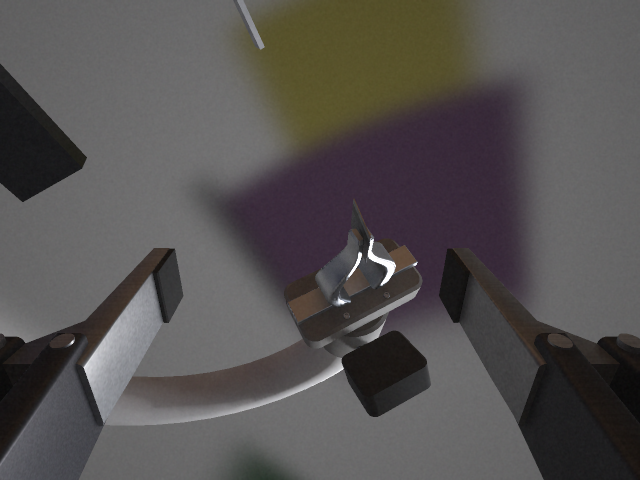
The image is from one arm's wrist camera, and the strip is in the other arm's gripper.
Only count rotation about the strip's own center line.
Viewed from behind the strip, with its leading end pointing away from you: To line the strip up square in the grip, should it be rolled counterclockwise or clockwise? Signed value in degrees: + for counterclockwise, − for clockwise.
-12
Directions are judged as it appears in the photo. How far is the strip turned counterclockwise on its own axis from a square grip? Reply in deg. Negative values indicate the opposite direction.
-12
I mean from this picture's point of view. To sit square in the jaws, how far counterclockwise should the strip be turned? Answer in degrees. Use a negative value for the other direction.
12
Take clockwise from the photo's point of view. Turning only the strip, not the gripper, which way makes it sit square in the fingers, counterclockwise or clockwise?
Counterclockwise
